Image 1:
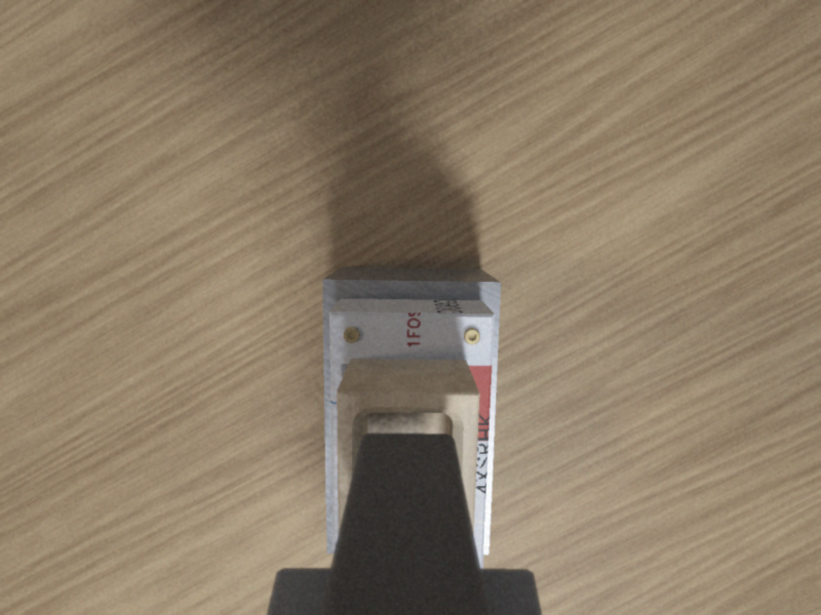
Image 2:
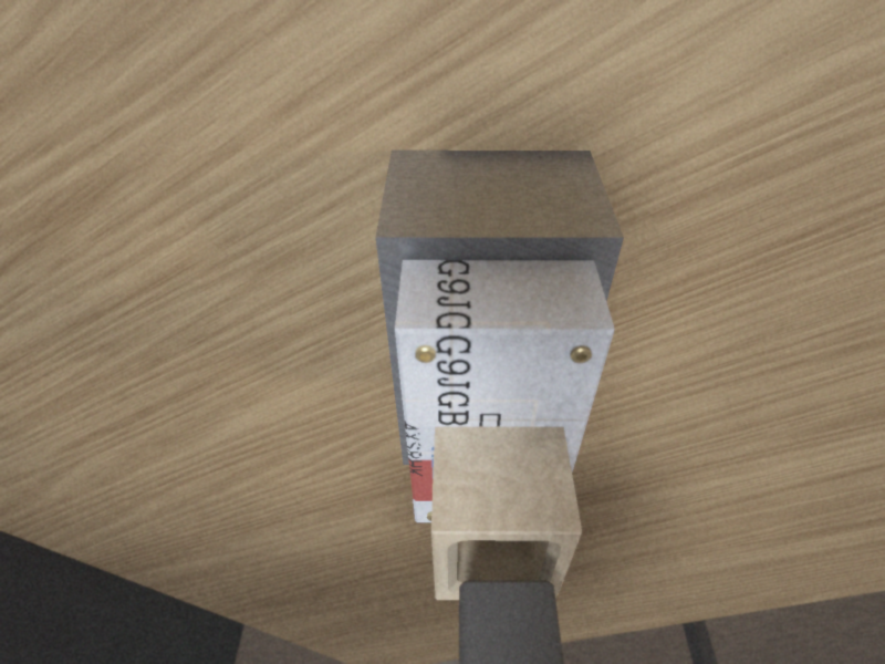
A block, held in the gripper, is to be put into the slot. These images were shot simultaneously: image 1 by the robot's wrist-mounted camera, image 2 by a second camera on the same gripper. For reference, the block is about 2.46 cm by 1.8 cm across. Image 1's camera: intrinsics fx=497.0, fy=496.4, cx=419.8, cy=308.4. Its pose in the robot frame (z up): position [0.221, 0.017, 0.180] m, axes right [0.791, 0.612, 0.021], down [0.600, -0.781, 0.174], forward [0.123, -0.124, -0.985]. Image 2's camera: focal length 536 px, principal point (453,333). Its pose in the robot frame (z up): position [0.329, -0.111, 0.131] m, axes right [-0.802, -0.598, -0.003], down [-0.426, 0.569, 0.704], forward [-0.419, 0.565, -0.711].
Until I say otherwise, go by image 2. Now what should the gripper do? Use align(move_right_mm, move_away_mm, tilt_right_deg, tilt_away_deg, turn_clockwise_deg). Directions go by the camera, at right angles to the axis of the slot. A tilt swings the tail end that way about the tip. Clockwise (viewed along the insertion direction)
align(0.0, 0.1, 0, 0, 0)
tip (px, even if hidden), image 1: (407,491)
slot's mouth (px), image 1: (407,474)
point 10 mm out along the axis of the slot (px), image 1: (406,501)
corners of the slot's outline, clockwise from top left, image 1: (361,416), (454,417), (450,530), (361,529)
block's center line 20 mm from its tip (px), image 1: (405,560)
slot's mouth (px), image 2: (500,570)
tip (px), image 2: (502,601)
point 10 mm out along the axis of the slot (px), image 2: (503,621)
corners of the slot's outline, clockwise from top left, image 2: (457,544), (552,544), (538,592), (456,592)
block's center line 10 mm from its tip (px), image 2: (506,657)
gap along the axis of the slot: 0.0063 m
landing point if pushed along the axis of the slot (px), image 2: (501,570)
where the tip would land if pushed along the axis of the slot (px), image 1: (407,475)

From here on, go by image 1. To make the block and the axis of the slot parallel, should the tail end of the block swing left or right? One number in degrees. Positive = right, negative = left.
0
